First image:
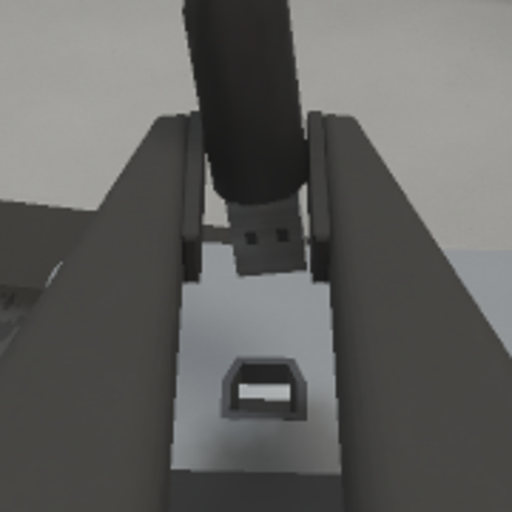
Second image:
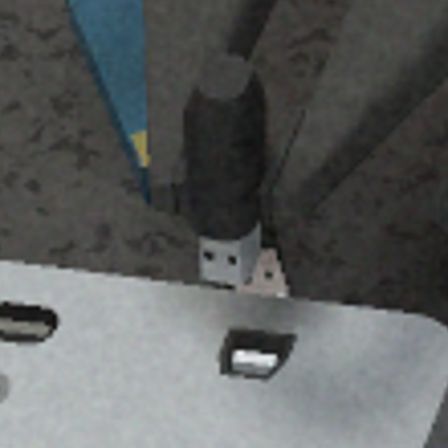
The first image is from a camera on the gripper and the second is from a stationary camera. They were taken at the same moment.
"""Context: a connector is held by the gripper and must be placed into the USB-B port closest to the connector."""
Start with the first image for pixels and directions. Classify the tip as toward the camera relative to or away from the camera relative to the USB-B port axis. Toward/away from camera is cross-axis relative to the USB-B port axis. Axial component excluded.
away
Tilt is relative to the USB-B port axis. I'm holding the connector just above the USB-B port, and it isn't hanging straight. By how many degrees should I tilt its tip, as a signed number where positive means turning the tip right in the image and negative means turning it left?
-7.0°
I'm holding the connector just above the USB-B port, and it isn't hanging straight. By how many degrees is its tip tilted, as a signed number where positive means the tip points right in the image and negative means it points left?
7.0°
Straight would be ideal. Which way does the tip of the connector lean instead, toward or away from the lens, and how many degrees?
Toward the lens, 3.5°
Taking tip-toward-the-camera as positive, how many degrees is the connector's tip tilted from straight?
3.5 degrees
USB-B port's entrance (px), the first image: (264, 387)
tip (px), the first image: (272, 254)
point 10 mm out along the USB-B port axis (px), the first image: (264, 332)
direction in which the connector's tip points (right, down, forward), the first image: [0.12, 0.83, 0.54]
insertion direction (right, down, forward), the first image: [0.00, 0.80, 0.60]
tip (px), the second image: (228, 265)
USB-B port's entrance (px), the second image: (254, 354)
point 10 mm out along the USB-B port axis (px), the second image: (246, 306)
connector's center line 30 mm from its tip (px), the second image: (225, 124)
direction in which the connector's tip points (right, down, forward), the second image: [-0.09, 0.73, 0.68]
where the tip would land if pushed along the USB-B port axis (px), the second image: (243, 365)
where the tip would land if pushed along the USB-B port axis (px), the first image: (271, 372)
